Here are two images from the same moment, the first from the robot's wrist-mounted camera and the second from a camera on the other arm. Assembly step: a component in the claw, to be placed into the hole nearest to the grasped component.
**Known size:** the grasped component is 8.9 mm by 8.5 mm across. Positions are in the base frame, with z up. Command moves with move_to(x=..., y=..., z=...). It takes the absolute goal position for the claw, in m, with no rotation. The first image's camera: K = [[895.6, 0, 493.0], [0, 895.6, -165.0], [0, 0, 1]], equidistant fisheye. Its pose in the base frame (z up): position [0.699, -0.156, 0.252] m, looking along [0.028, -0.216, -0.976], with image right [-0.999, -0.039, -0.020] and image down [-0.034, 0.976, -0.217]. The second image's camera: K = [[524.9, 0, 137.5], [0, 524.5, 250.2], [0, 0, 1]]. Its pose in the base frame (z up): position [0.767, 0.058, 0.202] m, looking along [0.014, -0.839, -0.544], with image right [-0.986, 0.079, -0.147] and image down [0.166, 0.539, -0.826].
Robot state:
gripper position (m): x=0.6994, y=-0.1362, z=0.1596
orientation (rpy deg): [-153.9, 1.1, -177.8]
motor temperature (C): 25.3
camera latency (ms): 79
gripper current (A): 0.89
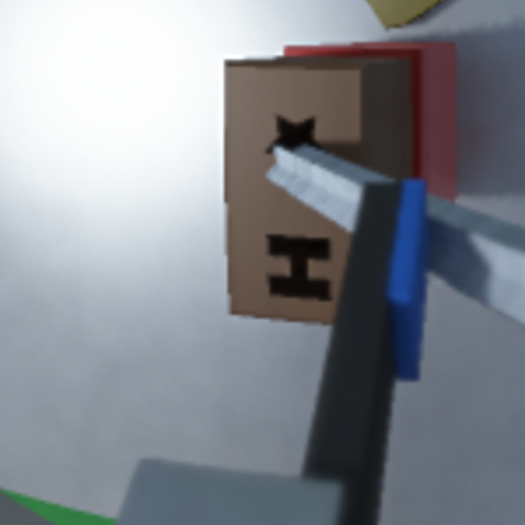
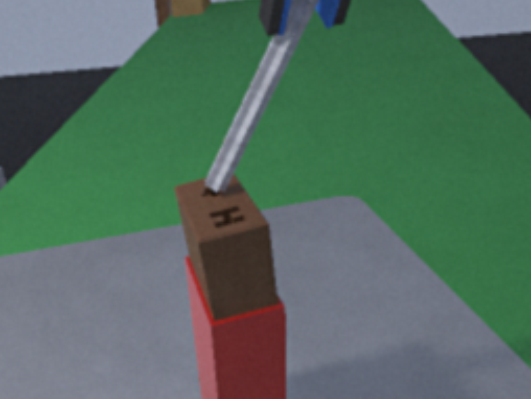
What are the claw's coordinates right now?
x=0.6994, y=-0.1362, z=0.1596
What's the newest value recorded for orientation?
[-153.9, 1.1, -177.8]
